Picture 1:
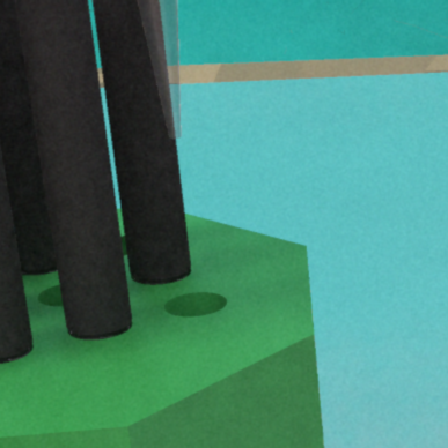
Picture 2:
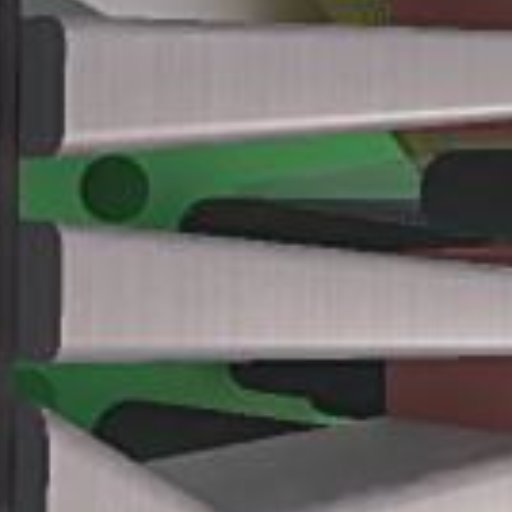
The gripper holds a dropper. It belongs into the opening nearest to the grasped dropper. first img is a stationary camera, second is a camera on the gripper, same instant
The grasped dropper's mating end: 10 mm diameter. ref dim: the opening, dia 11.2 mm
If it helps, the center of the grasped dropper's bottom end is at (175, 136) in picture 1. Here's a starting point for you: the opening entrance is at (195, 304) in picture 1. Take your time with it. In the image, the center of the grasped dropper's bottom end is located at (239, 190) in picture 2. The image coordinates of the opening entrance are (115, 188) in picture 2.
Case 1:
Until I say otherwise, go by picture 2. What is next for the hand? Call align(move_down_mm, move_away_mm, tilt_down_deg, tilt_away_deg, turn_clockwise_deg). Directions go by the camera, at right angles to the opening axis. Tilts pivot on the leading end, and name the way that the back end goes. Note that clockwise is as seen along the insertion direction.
align(-0.2, 0.1, 0, -1, 0)
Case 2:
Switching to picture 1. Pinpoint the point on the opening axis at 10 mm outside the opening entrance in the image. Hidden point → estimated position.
(189, 251)
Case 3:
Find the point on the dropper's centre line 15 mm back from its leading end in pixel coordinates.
(164, 50)
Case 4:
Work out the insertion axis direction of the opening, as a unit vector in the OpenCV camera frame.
[0.04, 0.89, 0.46]
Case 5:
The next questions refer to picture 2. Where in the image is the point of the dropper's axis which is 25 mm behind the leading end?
(358, 191)
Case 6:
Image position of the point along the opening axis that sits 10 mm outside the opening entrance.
(153, 189)
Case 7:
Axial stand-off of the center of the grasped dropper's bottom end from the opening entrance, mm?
30.9 mm
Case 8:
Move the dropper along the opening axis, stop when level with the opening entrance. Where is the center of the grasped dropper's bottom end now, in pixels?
(114, 190)
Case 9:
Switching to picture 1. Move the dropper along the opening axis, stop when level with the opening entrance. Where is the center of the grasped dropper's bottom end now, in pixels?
(195, 303)
